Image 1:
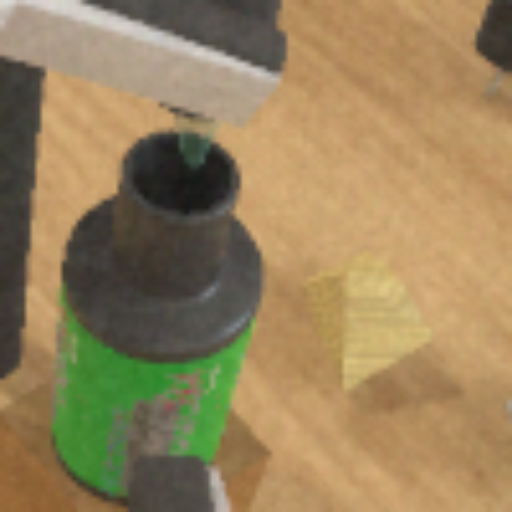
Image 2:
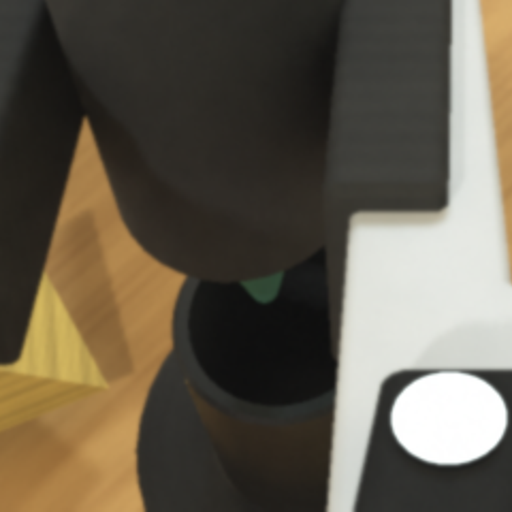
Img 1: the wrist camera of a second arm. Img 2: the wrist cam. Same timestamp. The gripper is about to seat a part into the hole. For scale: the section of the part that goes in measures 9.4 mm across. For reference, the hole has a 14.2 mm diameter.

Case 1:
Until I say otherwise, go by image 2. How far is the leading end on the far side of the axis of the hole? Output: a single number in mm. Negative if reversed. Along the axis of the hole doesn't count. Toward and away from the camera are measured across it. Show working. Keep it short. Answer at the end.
Image 2: leading end at (265, 290), hole at (283, 313)
Image 1: leading end at (192, 162), hole at (181, 173)
Let g be the gap along the axis, d the offset away from image 2's camera, and s the offset to the right in image 2
s ≈ -0.8 mm
In image 2 it looks 2.0 mm out along the axis: 0.45 g + 0.89 d + 0.01 s = 2.0
In image 1 it looks 1.8 mm out along the axis: 0.64 g + 0.29 d - 0.72 s = 1.8
Solving: g = 1.2 mm, d = 1.7 mm
Final answer: 1.7
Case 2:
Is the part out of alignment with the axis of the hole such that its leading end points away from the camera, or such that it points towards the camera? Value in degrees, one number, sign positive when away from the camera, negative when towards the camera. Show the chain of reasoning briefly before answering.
If it were straight, the part would be seen about 27° from end-on
It's seen about 25° from end-on
Its top leans 27 - 25 = 2° towards the camera, so its leading end points away from the camera
Final answer: 2
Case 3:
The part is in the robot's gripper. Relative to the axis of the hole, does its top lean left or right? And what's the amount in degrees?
Right, 2°
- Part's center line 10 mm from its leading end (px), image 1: (198, 117)
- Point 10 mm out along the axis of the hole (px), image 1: (189, 126)
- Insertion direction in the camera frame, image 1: [-0.04, 0.46, 0.89]
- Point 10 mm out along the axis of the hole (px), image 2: (264, 250)
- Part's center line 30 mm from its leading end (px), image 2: (219, 84)
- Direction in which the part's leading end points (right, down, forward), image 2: [0.00, 0.59, 0.81]
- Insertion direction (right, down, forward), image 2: [0.05, 0.61, 0.79]
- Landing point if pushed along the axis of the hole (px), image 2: (267, 297)
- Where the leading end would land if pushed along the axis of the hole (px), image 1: (191, 167)
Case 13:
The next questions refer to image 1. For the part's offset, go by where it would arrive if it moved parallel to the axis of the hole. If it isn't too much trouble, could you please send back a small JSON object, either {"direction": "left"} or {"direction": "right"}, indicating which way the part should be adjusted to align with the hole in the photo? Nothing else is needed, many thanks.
{"direction": "left"}
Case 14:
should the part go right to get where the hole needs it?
no
